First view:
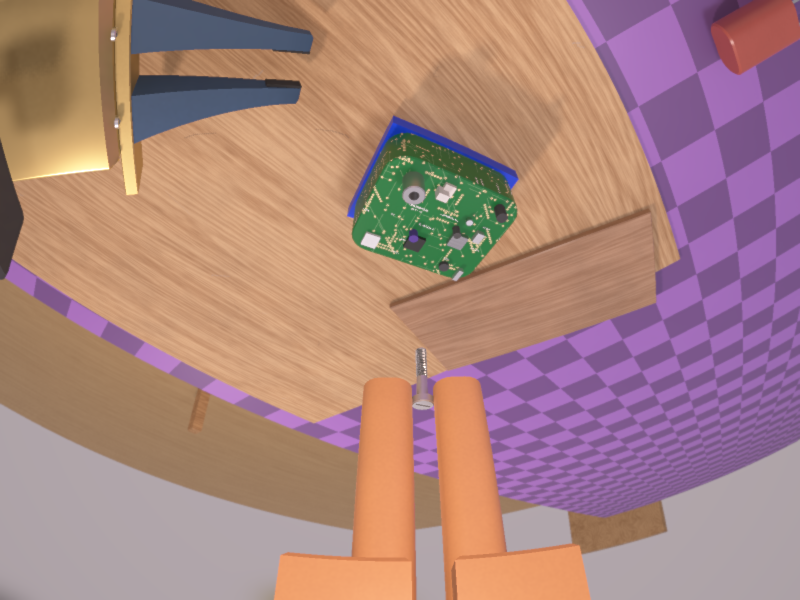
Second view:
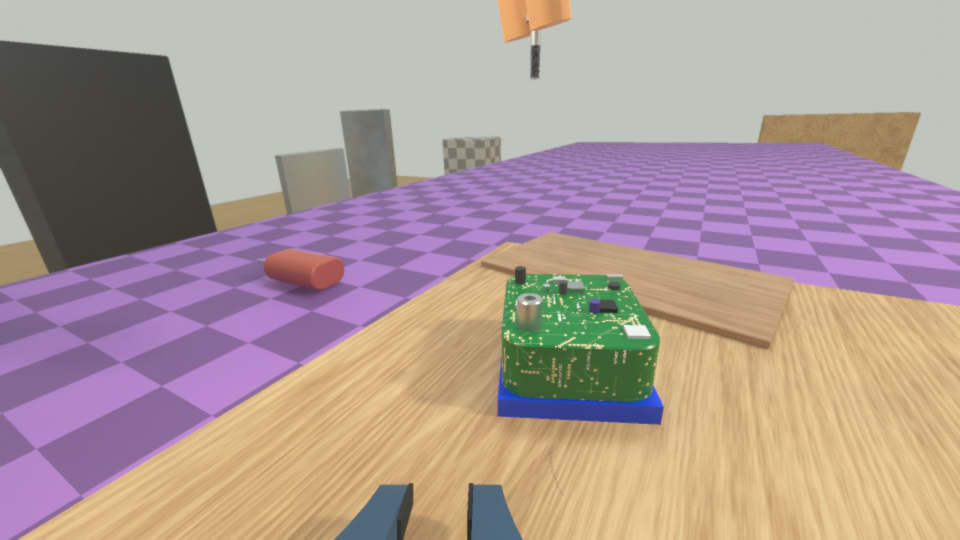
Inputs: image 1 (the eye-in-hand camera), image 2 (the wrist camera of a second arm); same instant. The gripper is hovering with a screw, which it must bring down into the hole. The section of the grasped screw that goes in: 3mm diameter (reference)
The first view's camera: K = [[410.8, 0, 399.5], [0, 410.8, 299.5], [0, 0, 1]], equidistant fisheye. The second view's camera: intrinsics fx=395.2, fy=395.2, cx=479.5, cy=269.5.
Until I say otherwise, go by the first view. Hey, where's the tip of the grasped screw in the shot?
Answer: (420, 350)
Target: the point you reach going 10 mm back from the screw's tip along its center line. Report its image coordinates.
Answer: (422, 382)
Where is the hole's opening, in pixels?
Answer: (414, 196)
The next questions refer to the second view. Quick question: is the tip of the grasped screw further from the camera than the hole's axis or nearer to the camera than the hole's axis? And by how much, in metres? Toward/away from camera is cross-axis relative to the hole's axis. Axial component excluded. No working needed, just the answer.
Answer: further, 0.0001 m
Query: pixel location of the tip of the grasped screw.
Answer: (534, 78)
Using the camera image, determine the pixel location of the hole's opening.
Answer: (529, 298)
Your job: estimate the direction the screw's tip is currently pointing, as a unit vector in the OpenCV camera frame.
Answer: [0.02, 0.93, 0.36]
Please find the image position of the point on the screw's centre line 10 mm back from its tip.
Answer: (535, 39)
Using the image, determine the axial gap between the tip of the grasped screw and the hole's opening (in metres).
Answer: 0.0706 m
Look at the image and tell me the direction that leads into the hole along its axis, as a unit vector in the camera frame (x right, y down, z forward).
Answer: [0.03, 0.93, 0.37]
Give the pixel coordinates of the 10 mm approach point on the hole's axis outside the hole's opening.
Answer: (530, 272)
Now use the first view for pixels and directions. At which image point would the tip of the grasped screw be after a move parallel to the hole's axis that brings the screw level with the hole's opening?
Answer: (414, 196)
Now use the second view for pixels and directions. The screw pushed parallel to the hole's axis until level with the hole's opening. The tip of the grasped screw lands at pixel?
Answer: (530, 298)
